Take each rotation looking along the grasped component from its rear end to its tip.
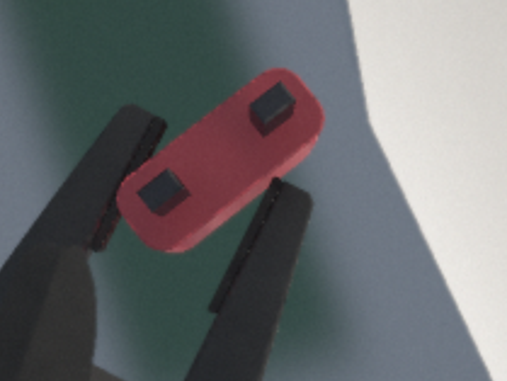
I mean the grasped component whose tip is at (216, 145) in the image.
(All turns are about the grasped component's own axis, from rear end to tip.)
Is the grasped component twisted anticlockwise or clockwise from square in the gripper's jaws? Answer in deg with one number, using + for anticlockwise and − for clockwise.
25
